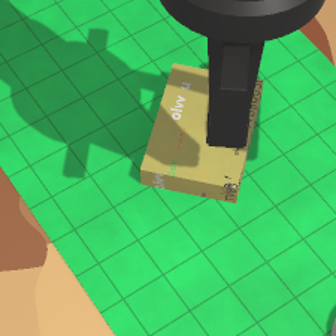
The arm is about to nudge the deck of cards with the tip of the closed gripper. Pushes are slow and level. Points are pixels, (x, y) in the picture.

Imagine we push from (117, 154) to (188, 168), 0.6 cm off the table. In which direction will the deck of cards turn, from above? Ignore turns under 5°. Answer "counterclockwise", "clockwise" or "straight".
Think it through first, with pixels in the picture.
In the picture, it goes mostly right.
The center of mass is at (203, 131).
The push's line passes below the center of mass.
Pushing right, below the center of mass, turns it counterclockwise.
Answer: counterclockwise
